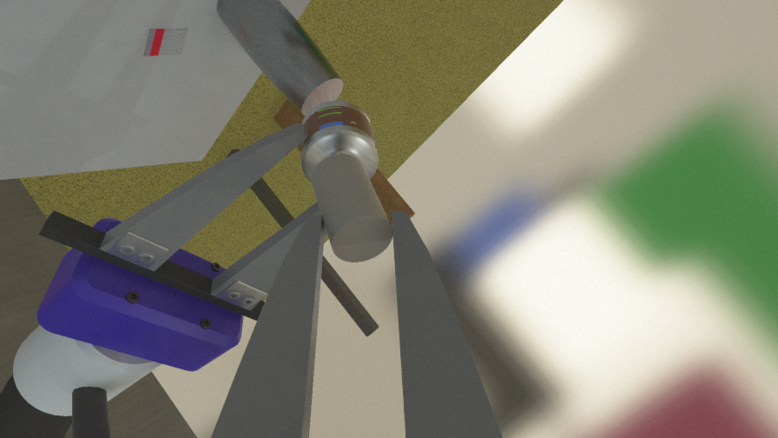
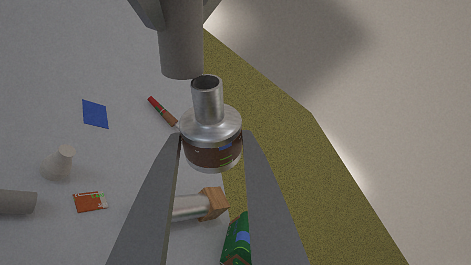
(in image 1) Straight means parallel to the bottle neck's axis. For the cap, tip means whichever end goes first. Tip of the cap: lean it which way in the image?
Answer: Right

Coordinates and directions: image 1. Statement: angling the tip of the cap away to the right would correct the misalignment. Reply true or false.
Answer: true

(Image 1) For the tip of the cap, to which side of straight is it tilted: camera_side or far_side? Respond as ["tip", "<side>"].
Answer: ["tip", "far_side"]

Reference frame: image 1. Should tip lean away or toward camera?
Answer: toward

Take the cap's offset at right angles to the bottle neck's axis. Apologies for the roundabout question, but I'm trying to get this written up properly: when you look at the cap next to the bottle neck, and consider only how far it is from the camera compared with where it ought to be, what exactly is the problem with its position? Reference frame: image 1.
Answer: It's too close to the camera

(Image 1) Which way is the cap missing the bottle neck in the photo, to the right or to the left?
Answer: It's missing it to the left.

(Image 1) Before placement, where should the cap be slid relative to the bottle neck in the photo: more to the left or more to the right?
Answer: It should be slid more to the right.

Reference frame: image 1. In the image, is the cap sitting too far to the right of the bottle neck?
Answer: No
